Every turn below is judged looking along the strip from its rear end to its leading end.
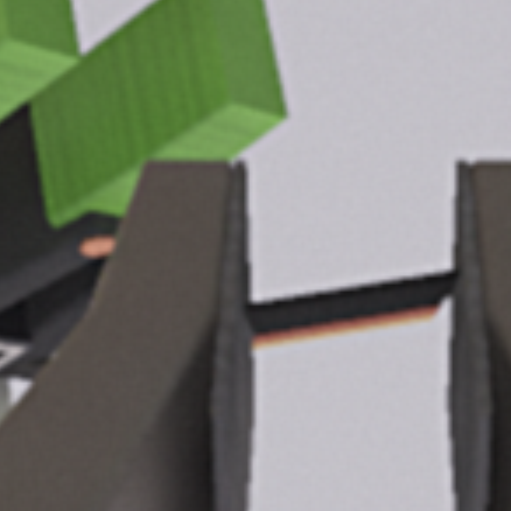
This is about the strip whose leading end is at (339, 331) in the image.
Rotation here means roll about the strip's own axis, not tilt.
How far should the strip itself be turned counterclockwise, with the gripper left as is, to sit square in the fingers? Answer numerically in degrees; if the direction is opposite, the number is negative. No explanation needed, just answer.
-10
